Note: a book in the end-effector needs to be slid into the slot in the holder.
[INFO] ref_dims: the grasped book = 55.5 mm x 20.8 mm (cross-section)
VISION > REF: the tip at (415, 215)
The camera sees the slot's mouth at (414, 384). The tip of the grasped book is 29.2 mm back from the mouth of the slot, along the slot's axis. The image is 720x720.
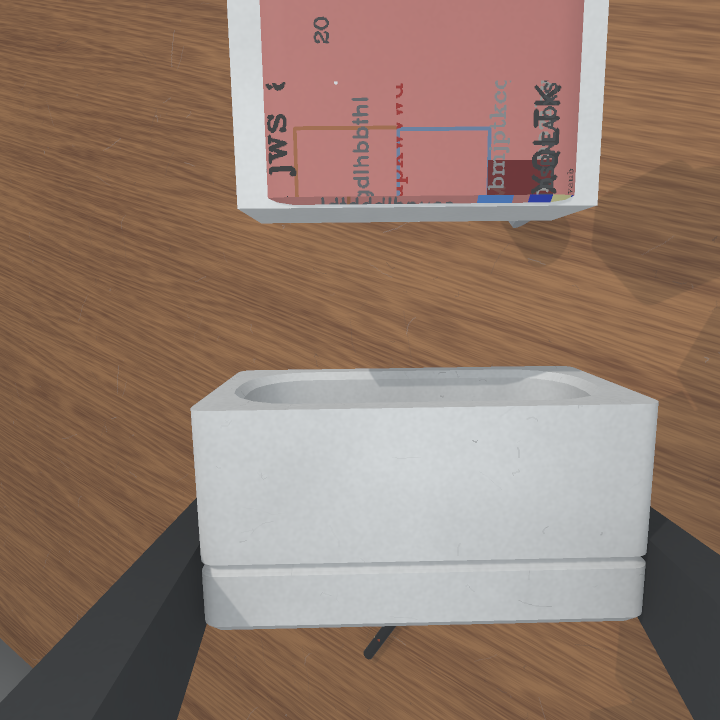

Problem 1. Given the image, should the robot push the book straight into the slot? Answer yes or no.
Yes. It's lined up and straight, so guide it straight in.

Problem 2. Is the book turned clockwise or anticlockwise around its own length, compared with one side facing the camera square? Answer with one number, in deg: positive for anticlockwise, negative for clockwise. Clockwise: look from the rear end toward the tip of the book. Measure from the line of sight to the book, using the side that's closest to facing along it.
6.2

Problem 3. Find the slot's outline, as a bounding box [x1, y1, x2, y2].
[243, 370, 590, 401]

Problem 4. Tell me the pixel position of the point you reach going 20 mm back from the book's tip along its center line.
(415, 88)

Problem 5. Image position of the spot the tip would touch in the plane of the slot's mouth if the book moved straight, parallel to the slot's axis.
(414, 384)

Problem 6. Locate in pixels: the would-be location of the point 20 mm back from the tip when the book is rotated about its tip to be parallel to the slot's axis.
(415, 88)
